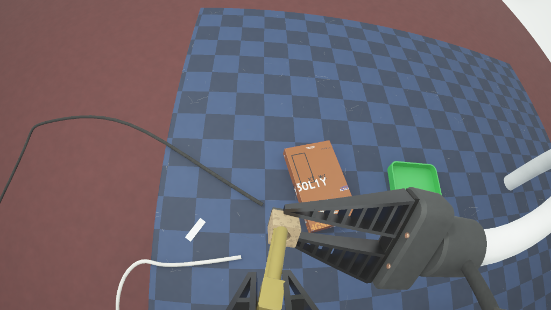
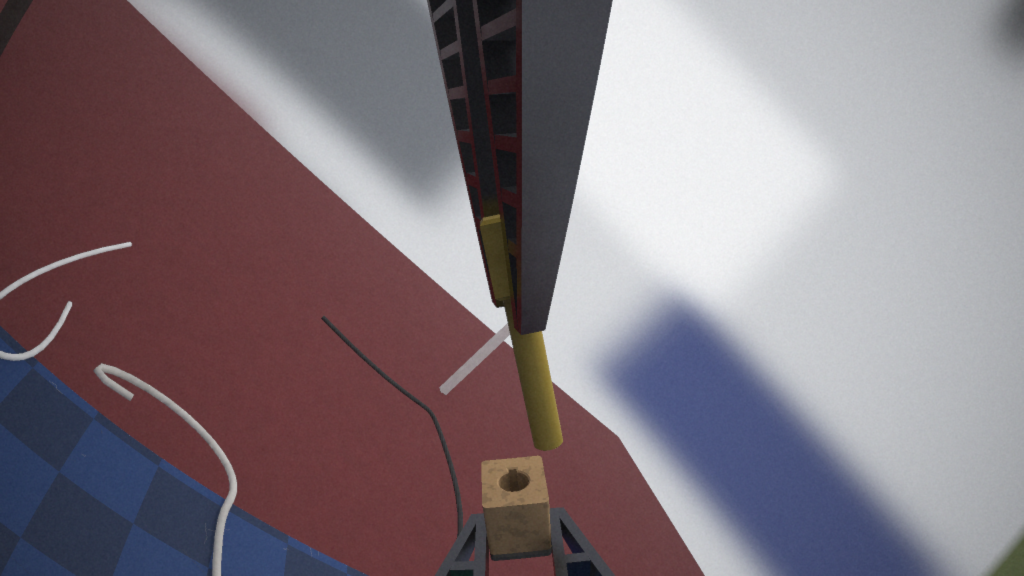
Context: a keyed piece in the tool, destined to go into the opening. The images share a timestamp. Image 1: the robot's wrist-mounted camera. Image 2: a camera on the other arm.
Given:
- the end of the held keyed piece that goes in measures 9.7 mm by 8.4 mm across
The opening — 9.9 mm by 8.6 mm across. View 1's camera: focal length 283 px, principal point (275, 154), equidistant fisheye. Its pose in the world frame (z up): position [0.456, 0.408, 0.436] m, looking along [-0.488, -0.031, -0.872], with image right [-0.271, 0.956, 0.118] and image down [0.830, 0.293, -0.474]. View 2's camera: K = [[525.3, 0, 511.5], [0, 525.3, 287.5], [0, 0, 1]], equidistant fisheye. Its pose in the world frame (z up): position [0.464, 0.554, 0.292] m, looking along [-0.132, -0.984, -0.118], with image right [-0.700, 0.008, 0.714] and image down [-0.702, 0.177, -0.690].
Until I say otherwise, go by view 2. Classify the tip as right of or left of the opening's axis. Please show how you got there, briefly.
Tip at (548, 443), opening at (513, 480)
Gap along the axis ≈ 8.0 mm
Pushed straight in, it lands at (549, 465)
Its miss has a component of 37.3 px right
Scale that way ≈ 3.51 px/mm
Offset = 37.3 / 3.51 = 10.6 mm
=> right

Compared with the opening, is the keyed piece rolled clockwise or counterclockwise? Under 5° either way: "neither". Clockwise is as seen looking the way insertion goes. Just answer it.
neither

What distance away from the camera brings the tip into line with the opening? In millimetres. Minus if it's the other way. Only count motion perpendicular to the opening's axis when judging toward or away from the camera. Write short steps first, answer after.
View 2: tip at (548, 443), opening at (513, 480)
View 1: tip at (281, 230), opening at (284, 236)
Let g be the gap along the axis, d the offset away from view 2's camera, and s the offset to the right in view 2
s ≈ 10.6 mm
In view 2 it looks 9.4 mm out along the axis: 0.75 g + 0.66 d - 0.03 s = 9.4
In view 1 it looks -1.5 mm across the axis (right is positive): -0.93 d + 0.36 s = -1.5
Solving: g = 7.9 mm, d = 5.7 mm
=> -5.7

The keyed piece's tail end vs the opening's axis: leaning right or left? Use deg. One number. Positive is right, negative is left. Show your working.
Tip at (548, 443)
30 mm back along its center line: (528, 345)
If it were straight, that would be at (543, 349)
The difference has a component of 14.1 px left
At about 3.87 px/mm, that's 14.1 / 3.87 = 3.6 mm
Its tail end leans asin(3.6 / 30) = 7° that way, so its tip points right
=> -7

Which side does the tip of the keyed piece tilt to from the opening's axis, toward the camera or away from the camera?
toward

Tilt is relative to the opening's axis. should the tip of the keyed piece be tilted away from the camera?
yes

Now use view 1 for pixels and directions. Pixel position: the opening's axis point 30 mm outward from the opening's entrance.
(287, 265)

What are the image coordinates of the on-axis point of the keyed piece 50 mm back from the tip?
(271, 291)

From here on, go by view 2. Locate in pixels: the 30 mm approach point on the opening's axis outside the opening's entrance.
(504, 391)

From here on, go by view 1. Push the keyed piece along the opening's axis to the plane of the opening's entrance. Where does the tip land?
(281, 223)

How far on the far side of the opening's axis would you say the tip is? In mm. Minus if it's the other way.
-12.0
